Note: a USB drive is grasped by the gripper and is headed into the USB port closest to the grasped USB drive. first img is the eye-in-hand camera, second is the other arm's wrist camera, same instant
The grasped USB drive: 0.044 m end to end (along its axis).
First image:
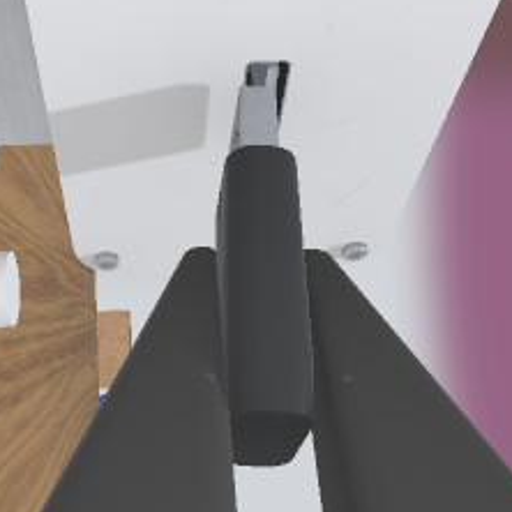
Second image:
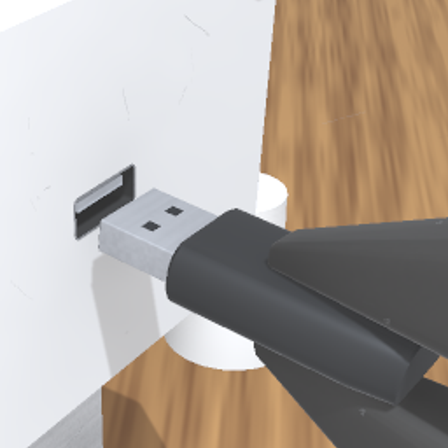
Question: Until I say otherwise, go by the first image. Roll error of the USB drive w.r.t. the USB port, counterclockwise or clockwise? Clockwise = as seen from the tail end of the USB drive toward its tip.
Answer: Clockwise
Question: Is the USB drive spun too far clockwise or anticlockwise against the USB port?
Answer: clockwise
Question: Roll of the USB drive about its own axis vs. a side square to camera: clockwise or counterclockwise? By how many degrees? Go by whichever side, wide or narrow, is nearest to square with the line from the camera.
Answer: Clockwise, 10 degrees
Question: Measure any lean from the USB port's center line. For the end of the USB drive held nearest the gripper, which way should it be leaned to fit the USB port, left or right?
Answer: right
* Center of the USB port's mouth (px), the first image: [263, 100]
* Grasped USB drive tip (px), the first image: [250, 120]
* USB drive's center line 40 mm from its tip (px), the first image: [261, 405]
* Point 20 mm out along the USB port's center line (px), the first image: [284, 219]
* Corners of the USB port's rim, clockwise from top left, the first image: [248, 63], [289, 62], [276, 134], [239, 135]
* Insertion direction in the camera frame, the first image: [-0.03, -0.83, 0.56]
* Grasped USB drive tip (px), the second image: [125, 218]
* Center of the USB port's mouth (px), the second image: [105, 201]
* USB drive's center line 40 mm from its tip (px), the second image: [399, 343]
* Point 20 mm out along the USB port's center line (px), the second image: [235, 246]
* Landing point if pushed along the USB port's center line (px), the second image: [109, 212]
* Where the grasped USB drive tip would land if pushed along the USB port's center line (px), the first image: [248, 105]
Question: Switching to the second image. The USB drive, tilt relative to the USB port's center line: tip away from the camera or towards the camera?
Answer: Towards
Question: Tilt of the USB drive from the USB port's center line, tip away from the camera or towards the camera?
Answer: Towards
